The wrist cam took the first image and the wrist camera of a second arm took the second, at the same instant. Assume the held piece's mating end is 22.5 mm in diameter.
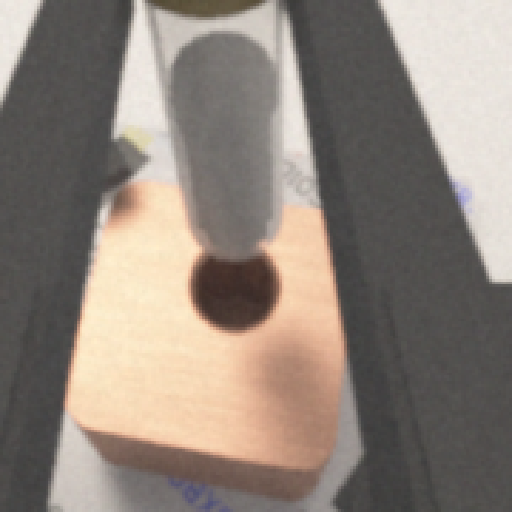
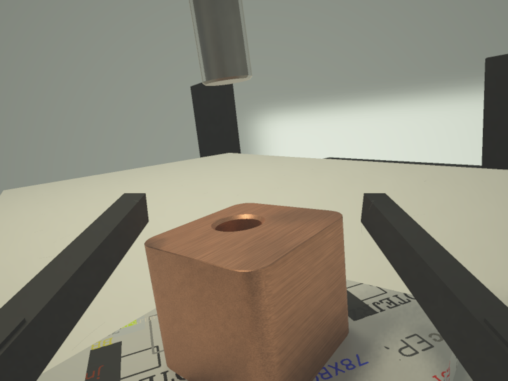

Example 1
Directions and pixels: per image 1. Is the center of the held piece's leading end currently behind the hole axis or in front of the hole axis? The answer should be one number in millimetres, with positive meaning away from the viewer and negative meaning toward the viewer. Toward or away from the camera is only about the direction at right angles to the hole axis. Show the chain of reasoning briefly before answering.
Image 1: tip at (234, 212), hole at (234, 284)
Image 2: tip at (227, 82), hole at (238, 222)
Let g be the gap along the axis, d the offset away from image 1's camera, and s the offset to the right in image 1
s ≈ 0.3 mm
In image 1 it looks 15.3 mm out along the axis: 0.28 g + 0.96 d = 15.3
In image 2 it looks 62.3 mm out along the axis: 0.96 g + 0.16 d + 0.25 s = 62.3
Solving: g = 65.3 mm, d = -3.1 mm
=> -3.1

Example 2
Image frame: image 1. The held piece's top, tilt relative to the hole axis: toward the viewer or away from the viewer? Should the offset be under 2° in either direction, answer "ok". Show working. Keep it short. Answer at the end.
If it were straight, the held piece would be seen about 20° from end-on
It's seen about 21° from end-on
Its top leans 21 - 20 = 1° away from the viewer, so its tip points toward the viewer
=> ok
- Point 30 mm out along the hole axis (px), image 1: (233, 249)
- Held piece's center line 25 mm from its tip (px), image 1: (230, 167)
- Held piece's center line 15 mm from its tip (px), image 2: (222, 46)
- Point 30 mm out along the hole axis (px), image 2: (230, 161)
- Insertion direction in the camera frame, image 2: [0.11, 0.97, 0.21]
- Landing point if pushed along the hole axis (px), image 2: (244, 222)
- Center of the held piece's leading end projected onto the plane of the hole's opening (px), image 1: (235, 296)

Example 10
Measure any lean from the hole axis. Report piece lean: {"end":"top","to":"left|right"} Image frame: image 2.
{"end":"top","to":"left"}

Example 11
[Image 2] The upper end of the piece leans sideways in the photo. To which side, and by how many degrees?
Left, 2°
